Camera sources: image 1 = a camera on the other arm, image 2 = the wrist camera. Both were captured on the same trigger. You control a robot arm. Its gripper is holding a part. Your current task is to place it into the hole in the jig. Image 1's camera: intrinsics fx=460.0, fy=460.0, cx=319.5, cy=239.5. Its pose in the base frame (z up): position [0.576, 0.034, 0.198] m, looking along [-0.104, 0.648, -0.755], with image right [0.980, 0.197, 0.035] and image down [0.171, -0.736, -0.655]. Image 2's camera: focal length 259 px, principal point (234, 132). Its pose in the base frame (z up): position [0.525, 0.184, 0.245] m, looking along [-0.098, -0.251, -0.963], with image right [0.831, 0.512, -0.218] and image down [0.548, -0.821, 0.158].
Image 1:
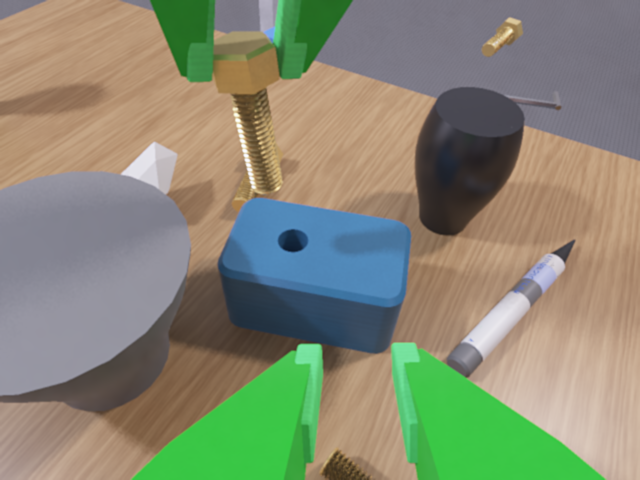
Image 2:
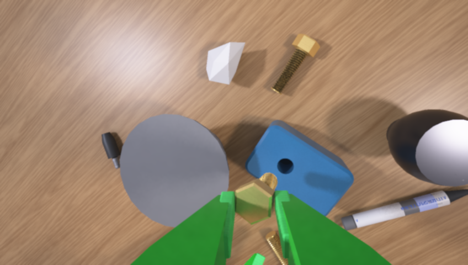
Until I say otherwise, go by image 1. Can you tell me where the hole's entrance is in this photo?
(293, 240)
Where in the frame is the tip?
(266, 184)
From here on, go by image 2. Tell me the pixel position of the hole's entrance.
(285, 166)
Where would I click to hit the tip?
(269, 181)
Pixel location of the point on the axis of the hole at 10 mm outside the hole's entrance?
(284, 170)
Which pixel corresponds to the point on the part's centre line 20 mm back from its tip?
(262, 190)
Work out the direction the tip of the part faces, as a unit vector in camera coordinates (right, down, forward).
[0.29, -0.05, 0.96]
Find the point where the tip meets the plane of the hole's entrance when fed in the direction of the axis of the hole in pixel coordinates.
(272, 166)
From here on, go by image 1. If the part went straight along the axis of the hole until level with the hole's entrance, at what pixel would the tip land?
(271, 247)
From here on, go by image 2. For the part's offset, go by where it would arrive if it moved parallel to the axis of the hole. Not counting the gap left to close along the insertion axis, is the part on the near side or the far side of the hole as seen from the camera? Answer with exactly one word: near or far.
far
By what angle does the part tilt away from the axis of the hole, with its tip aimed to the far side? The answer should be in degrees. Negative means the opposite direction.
+6
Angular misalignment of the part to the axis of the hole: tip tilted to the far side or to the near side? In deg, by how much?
6 deg to the far side
